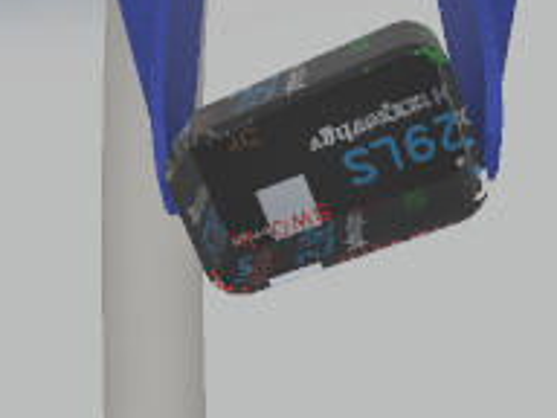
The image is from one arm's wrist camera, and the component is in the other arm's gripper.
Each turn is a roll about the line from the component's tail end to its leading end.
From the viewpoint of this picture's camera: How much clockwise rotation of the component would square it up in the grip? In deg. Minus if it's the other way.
16
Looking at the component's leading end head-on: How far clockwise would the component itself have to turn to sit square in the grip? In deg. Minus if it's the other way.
16
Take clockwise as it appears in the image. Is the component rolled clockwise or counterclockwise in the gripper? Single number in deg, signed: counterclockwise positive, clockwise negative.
16
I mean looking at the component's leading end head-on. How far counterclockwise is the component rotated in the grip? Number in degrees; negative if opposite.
16
